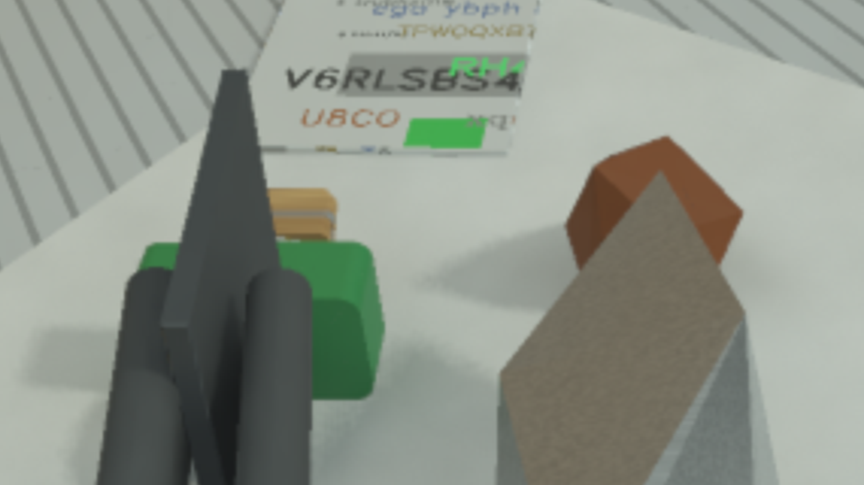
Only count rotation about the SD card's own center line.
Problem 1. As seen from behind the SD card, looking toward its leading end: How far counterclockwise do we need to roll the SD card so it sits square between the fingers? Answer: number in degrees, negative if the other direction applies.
-7

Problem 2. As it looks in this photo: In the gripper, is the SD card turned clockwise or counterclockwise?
Counterclockwise

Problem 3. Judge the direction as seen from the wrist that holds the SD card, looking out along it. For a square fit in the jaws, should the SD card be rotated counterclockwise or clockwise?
Clockwise

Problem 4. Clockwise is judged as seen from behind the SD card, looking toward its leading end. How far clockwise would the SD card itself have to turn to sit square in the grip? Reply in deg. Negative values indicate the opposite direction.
7
